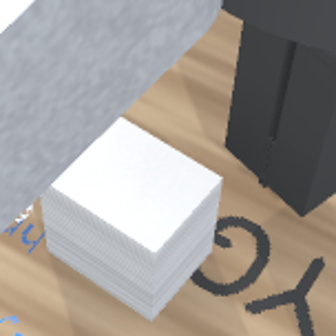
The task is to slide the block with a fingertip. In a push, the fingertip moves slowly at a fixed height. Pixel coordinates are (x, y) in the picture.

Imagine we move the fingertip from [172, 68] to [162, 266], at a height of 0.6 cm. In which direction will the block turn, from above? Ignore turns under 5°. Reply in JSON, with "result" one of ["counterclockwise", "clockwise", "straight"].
{"result": "clockwise"}
